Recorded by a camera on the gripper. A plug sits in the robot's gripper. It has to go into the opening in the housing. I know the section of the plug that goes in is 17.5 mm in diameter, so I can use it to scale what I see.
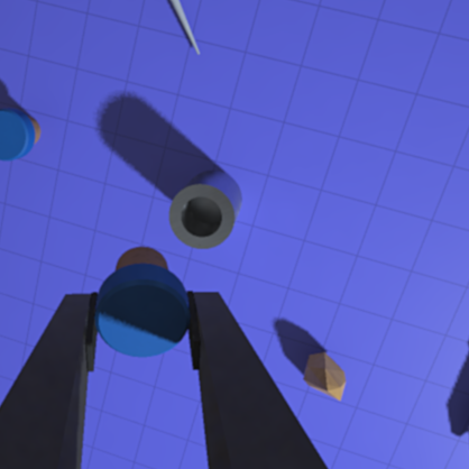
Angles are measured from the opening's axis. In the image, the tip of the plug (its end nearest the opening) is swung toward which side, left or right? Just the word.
left
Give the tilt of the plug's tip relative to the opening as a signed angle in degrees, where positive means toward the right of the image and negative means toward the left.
-14°
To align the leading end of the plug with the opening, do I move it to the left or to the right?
Right
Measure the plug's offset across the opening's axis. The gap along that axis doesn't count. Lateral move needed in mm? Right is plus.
5.4 mm
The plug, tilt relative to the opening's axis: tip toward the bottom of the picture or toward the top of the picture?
Up
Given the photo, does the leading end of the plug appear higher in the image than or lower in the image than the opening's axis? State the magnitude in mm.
3.8 mm higher
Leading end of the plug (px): (141, 269)
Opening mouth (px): (201, 217)
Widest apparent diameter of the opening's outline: 41 px
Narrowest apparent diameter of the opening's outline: 40 px
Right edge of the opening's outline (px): (222, 218)
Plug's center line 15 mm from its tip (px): (142, 297)
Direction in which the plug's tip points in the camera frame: [-0.02, -0.48, 0.88]
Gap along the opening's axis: 87.4 mm
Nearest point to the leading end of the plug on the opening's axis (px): (159, 282)
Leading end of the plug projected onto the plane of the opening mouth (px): (189, 208)
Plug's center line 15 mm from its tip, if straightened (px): (129, 286)
